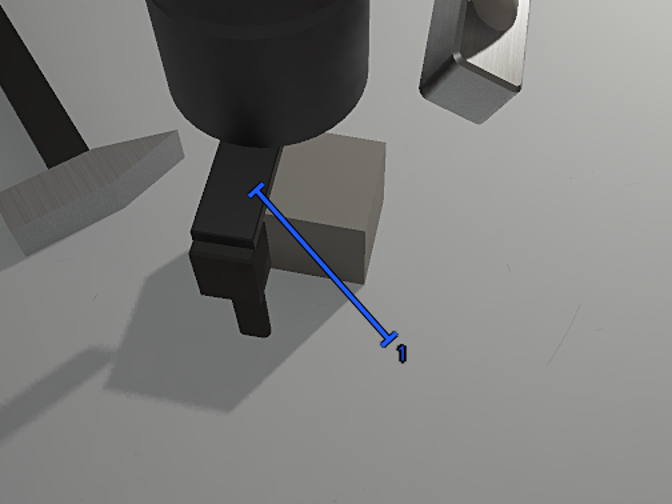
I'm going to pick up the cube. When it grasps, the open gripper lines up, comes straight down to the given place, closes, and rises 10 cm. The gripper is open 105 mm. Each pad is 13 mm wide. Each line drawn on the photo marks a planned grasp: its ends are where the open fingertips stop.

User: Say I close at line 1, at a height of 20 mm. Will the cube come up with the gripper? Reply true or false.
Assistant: false
